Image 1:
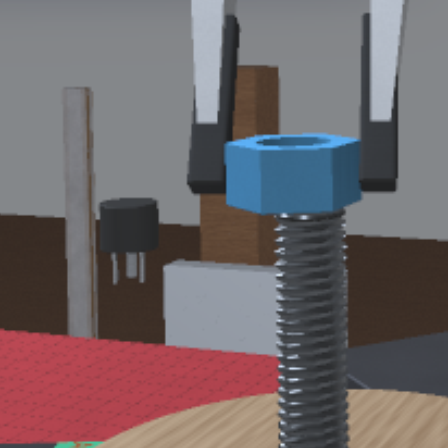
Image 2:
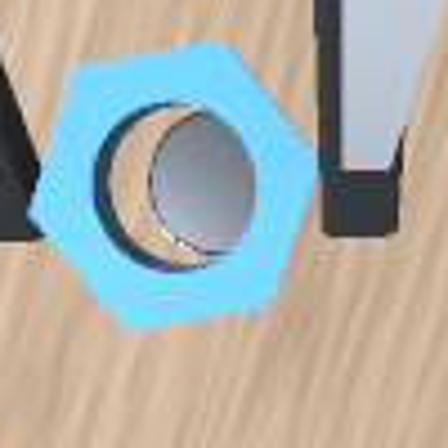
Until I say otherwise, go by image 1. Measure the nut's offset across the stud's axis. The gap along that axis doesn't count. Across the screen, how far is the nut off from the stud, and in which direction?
3.4 mm to the left
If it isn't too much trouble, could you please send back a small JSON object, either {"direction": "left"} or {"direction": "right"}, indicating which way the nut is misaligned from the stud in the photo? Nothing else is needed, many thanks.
{"direction": "left"}
